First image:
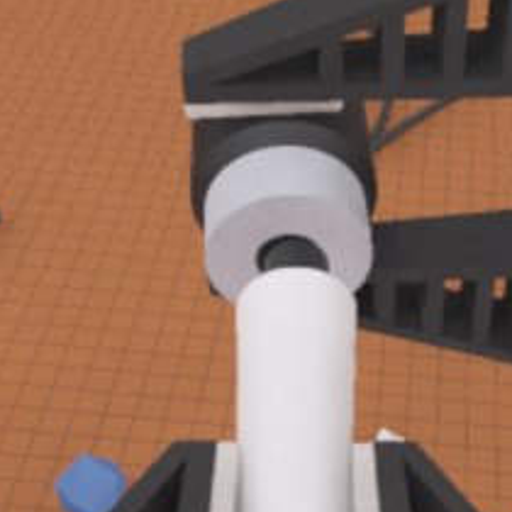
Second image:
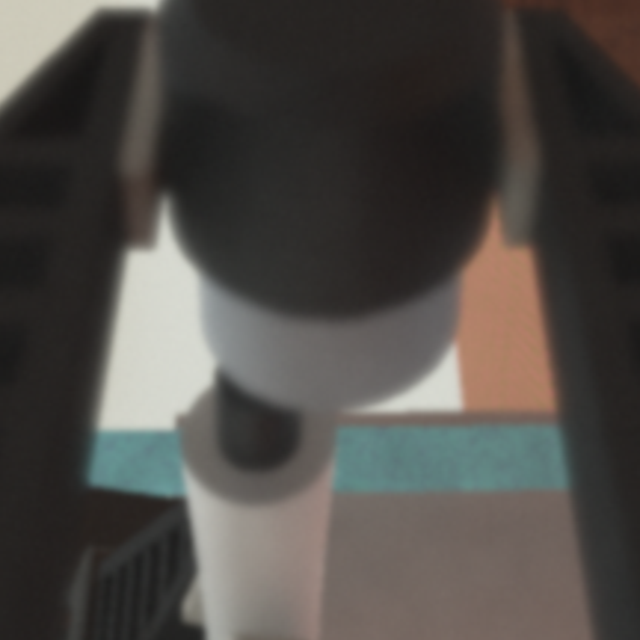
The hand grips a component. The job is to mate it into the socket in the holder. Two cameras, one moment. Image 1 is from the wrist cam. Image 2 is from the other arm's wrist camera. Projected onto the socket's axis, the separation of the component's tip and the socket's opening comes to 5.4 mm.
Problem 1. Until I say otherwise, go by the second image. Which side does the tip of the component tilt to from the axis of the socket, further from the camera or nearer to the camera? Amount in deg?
Nearer, 3 deg
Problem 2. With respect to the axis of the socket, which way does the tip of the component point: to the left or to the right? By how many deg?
Right, 1 deg
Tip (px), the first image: (297, 262)
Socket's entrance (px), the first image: (289, 259)
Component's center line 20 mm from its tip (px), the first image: (295, 436)
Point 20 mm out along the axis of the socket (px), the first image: (300, 421)
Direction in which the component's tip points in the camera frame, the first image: [-0.04, -0.72, 0.69]
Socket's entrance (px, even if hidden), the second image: (330, 304)
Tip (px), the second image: (257, 373)
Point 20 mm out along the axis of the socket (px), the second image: (329, 510)
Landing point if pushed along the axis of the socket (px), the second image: (255, 313)
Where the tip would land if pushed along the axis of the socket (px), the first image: (294, 222)
